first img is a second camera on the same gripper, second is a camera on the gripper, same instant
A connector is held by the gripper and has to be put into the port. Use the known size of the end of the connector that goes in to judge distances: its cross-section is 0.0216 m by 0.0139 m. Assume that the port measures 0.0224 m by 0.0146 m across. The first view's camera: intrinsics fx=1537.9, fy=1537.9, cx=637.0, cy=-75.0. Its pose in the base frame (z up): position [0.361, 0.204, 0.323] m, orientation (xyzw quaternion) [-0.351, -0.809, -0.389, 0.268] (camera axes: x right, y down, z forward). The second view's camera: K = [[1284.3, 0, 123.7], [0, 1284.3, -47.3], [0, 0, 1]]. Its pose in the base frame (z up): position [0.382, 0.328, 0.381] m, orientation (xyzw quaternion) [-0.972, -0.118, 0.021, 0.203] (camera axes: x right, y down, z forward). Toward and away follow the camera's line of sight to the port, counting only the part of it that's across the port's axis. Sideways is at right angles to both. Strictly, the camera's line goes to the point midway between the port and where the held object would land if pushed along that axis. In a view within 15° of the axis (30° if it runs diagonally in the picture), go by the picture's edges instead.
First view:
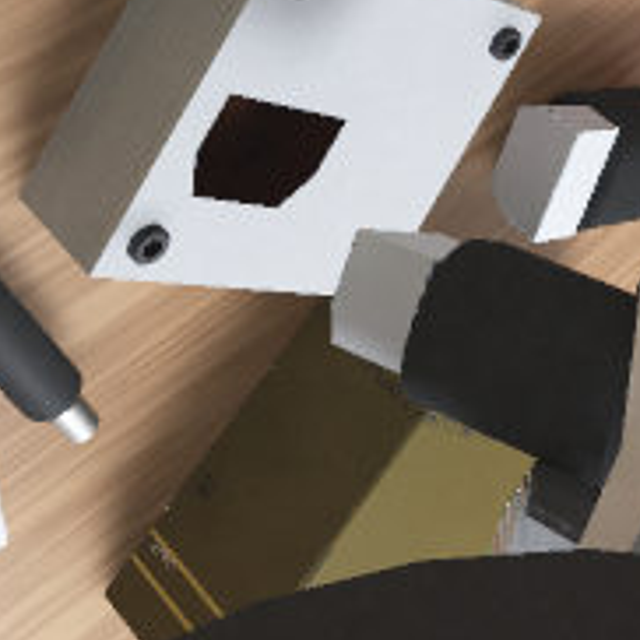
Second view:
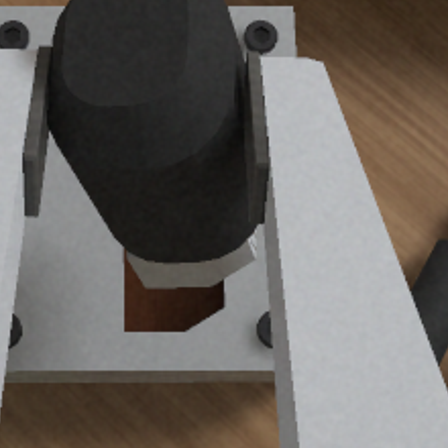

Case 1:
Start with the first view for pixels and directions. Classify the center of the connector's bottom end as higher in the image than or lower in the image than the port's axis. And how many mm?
Lower, 2.0 mm
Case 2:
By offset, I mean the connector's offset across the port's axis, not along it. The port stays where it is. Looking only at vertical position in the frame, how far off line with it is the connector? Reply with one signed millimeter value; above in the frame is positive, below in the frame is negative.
-2.0 mm
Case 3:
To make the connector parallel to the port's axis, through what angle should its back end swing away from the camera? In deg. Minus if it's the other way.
-6
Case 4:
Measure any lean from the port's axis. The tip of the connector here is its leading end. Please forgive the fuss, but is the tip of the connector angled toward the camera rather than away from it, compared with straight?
Yes
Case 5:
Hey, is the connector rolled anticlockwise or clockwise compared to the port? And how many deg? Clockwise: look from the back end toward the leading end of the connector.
Clockwise, 2°
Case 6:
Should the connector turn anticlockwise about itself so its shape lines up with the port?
Yes
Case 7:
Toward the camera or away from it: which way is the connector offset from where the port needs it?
Away
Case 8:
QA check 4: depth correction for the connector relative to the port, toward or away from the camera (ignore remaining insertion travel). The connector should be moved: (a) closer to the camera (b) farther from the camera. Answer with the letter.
a
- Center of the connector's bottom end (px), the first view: (381, 285)
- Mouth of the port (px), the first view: (263, 154)
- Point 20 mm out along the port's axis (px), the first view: (356, 239)
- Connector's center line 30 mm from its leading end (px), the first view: (596, 377)
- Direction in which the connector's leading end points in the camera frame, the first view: [-0.89, -0.26, 0.38]
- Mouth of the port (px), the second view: (173, 253)
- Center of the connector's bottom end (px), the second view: (202, 205)
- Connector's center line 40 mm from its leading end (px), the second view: (132, 51)
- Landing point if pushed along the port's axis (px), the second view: (191, 244)
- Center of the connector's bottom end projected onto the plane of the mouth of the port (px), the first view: (260, 173)
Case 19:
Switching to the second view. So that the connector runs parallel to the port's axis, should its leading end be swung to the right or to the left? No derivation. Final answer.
Left
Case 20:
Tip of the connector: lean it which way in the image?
Left
